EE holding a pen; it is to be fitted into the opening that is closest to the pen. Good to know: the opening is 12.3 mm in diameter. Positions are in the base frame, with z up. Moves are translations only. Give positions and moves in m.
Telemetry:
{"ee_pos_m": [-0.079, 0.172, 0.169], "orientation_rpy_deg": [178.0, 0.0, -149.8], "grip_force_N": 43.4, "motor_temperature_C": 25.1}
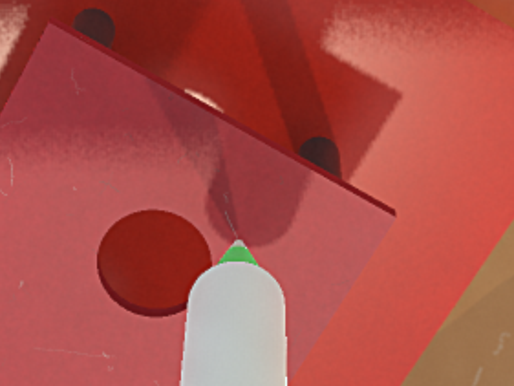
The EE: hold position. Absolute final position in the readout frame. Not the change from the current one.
[-0.079, 0.172, 0.169]
